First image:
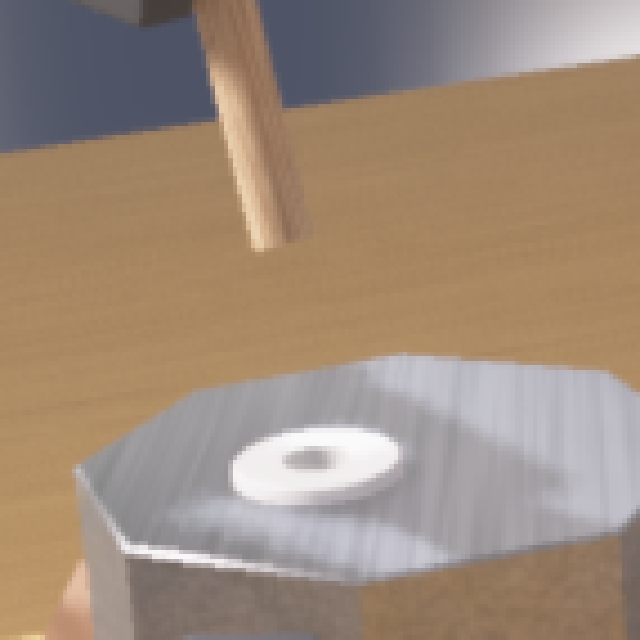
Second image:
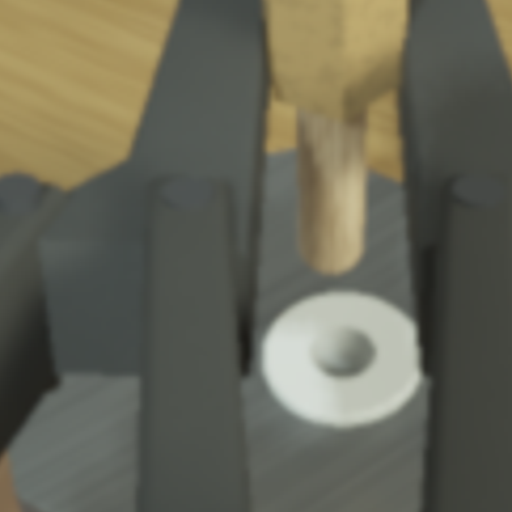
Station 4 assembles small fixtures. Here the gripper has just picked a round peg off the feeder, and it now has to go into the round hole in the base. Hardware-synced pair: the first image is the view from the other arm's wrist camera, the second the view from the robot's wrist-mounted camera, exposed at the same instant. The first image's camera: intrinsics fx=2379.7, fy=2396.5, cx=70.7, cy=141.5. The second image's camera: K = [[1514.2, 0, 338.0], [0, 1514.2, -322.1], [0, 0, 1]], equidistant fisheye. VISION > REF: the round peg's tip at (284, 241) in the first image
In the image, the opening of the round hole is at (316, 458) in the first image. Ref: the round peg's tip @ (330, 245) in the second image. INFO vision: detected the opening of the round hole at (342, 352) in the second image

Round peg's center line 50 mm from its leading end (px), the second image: (332, 26)
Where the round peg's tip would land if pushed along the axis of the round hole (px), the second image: (331, 373)

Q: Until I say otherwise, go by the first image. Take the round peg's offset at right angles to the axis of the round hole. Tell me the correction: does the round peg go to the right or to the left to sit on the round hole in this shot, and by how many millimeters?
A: To the right, 2 millimeters

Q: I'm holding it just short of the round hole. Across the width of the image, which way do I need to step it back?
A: To the right.
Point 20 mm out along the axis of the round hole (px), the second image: (342, 270)
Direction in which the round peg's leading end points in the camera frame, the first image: [0.25, 0.97, 0.06]
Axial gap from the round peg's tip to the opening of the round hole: 30 mm
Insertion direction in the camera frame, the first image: [0.11, 0.97, 0.21]
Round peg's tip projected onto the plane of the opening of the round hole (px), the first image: (304, 449)

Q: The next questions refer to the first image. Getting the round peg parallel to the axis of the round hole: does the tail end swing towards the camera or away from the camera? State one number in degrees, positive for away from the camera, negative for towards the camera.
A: -7.8

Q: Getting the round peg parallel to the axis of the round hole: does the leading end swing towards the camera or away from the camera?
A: Away

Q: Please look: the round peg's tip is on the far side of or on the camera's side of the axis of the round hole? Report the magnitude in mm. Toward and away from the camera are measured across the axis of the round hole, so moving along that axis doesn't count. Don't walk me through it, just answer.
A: Far side, 4 mm

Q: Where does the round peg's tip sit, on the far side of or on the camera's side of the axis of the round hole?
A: Far side
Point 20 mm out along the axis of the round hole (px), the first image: (303, 320)

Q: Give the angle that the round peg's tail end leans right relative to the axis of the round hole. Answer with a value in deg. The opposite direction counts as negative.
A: -8.4

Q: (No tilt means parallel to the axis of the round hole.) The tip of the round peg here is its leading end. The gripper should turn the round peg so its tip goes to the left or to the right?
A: So the tip goes to the left.
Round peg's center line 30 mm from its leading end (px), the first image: (231, 30)

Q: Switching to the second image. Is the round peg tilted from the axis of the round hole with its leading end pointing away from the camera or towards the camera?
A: Away

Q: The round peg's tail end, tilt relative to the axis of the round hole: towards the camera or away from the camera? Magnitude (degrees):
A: Towards, 11.4°
